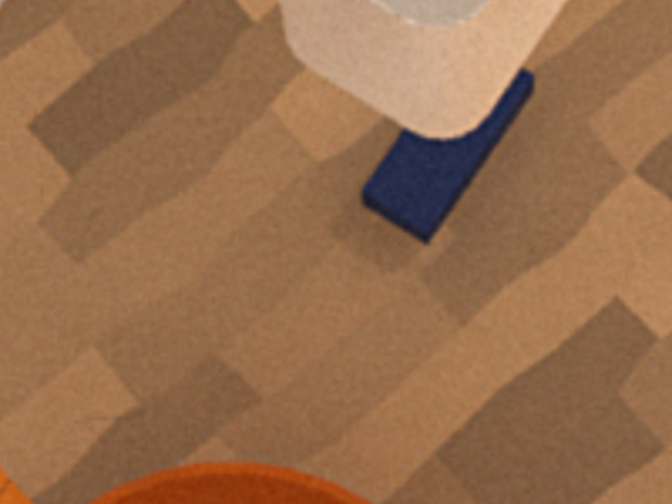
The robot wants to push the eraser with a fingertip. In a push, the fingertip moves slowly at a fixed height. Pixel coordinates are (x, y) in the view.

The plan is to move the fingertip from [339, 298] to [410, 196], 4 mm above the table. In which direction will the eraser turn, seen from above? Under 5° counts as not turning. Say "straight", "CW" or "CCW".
straight
